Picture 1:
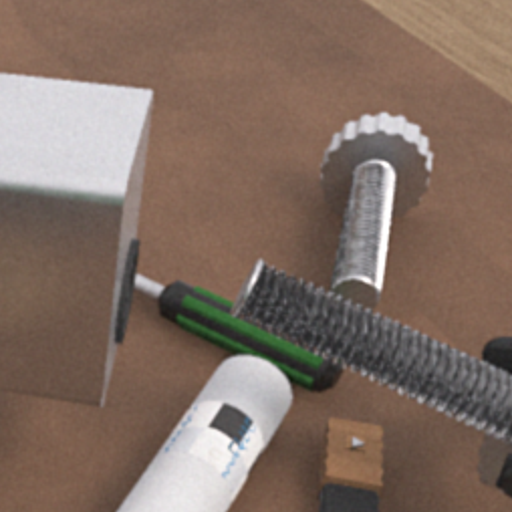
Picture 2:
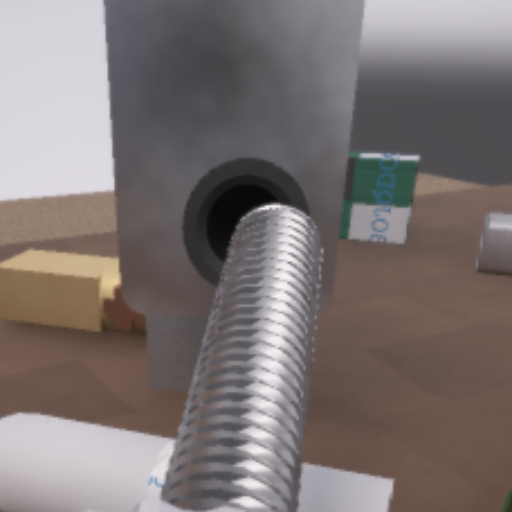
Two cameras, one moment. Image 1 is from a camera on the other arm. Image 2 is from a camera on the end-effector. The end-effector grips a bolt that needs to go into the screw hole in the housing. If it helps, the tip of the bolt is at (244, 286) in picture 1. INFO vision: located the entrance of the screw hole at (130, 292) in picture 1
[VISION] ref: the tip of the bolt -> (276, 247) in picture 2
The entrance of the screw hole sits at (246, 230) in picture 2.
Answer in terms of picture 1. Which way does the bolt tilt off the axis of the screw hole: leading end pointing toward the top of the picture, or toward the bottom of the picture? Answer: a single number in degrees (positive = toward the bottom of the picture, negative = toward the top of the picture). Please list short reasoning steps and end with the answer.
Leading end at (244, 286)
50 mm back along its center line: (429, 372)
If it were straight, that would be at (454, 316)
The difference has a component of 59.2 px toward the bottom of the picture
At about 4.18 px/mm, that's 59.2 / 4.18 = 14.2 mm
Its tail end leans asin(14.2 / 50) = 16° that way, so its leading end points toward the top of the picture
Final answer: -16
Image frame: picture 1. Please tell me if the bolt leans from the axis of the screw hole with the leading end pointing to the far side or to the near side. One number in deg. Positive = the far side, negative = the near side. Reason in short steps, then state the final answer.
If it were straight, the bolt would be seen about 93° from end-on
It's seen about 95° from end-on
Its tail end leans 95 - 93 = 2° to the far side, so its leading end points to the near side
Final answer: -2
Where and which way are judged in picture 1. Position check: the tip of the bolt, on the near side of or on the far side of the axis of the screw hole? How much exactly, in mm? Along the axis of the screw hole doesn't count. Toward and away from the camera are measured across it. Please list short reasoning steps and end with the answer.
Picture 1: leading end at (244, 286), screw hole at (130, 292)
Picture 2: leading end at (276, 247), screw hole at (246, 230)
Let g be the gap along the axis, d the offset away from picture 1's camera, and s the offset downward in picture 1
s ≈ -5.3 mm
In picture 1 it looks 27.6 mm out along the axis: 1.0 g + 0.06 d = 27.6
In picture 2 it looks 4.9 mm across the axis (right is positive): 0.74 d - 0.67 s = 4.9
Solving: g = 27.5 mm, d = 1.8 mm
Final answer: 1.8 mm to the far side
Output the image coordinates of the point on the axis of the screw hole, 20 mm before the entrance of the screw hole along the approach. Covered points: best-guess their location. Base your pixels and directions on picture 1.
(210, 303)
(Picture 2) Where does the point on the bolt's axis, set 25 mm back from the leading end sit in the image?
(260, 334)
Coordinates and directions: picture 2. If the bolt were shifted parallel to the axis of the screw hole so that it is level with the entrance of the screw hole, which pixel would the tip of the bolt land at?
(269, 213)
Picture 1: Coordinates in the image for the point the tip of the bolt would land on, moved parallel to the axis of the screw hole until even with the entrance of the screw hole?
(134, 271)
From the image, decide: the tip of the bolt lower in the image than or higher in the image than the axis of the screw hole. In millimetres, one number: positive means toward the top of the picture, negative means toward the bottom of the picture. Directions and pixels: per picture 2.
3.2
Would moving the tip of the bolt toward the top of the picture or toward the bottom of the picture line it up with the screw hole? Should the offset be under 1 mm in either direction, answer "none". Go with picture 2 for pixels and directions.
Down
